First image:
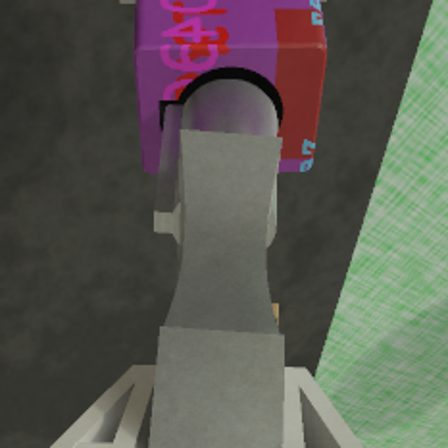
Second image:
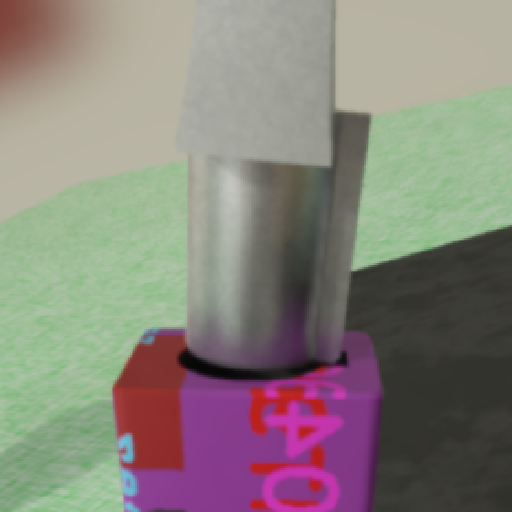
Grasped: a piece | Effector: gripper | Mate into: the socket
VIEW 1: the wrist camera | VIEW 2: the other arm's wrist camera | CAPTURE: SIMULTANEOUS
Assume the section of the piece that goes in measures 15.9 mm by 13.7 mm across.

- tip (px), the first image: (229, 119)
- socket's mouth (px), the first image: (229, 115)
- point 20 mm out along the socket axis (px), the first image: (234, 218)
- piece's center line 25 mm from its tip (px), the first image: (222, 250)
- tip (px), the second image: (251, 349)
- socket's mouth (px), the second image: (251, 357)
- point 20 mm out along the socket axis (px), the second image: (251, 125)
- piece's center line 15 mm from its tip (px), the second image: (263, 181)
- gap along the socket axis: 0.8 mm
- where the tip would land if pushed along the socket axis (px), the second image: (251, 357)
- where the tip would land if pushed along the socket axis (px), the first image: (229, 115)
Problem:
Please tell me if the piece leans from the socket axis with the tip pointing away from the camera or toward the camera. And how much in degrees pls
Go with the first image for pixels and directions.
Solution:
away, 1°
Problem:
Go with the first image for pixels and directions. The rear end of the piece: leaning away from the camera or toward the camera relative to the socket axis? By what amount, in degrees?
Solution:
toward, 1°
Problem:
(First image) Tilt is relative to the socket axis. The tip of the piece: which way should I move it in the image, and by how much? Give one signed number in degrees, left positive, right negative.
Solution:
4°
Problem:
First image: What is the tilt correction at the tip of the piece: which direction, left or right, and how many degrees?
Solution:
Left, 4°
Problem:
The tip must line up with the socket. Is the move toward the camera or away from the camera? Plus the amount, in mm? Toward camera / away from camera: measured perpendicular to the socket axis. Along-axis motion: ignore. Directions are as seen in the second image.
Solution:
0.0 mm
